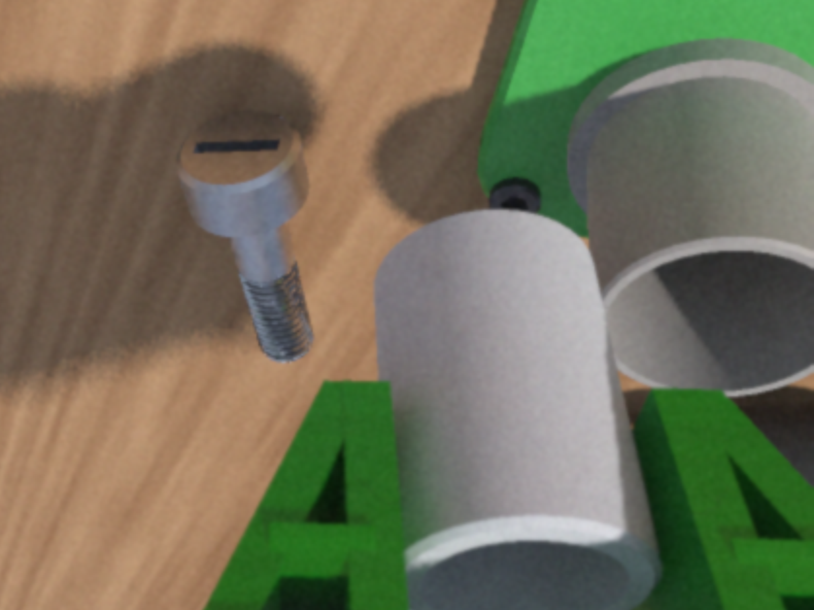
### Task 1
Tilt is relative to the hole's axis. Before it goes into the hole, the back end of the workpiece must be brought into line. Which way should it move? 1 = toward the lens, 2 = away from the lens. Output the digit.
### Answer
1
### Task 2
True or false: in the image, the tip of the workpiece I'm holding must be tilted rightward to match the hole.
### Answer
True
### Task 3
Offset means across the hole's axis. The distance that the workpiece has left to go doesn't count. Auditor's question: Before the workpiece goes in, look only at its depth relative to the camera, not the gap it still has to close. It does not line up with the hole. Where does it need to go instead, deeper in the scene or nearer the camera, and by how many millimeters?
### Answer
Deeper in the scene, 13 mm
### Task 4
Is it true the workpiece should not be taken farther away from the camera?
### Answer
No
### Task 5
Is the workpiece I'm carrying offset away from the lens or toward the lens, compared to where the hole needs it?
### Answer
It's offset toward the lens.
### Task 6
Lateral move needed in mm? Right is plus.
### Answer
20 mm
